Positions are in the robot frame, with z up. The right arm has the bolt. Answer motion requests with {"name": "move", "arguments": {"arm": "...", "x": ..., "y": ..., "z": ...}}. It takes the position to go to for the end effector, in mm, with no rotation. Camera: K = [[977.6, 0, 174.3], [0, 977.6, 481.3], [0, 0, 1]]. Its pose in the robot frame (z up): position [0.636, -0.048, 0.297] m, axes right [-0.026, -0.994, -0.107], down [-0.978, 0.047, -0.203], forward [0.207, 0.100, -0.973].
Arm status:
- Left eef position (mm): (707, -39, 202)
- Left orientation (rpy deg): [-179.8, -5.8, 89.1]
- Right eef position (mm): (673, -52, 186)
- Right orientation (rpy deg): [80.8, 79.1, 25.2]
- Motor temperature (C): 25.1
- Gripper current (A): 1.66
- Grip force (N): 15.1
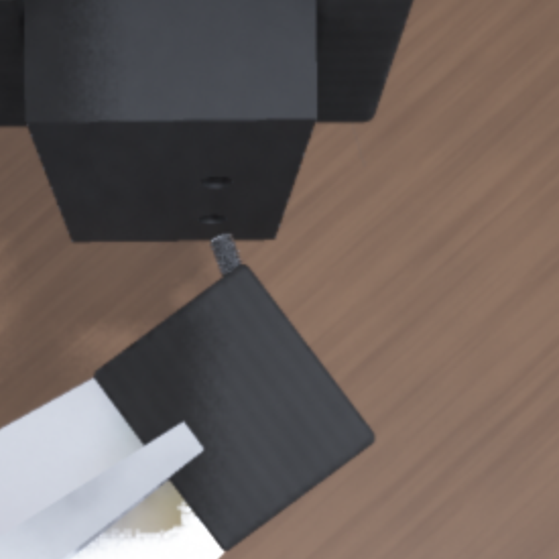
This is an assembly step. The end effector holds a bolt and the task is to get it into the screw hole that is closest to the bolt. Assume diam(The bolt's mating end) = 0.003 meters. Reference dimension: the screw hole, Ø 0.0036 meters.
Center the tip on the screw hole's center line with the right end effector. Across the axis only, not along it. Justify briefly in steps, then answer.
Now at (673, -52, 186)
Move by (0, 1, 0)
x: 673 + 0 = 673
y: -52 + 1 = -51
z: 186 + 0 = 186
Final answer: {"name": "move", "arguments": {"arm": "right", "x": 673, "y": -51, "z": 186}}
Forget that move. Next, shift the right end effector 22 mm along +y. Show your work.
Now at (673, -52, 186)
Move by (0, 22, 0)
x: 673 + 0 = 673
y: -52 + 22 = -30
z: 186 + 0 = 186
Final answer: {"name": "move", "arguments": {"arm": "right", "x": 673, "y": -30, "z": 186}}
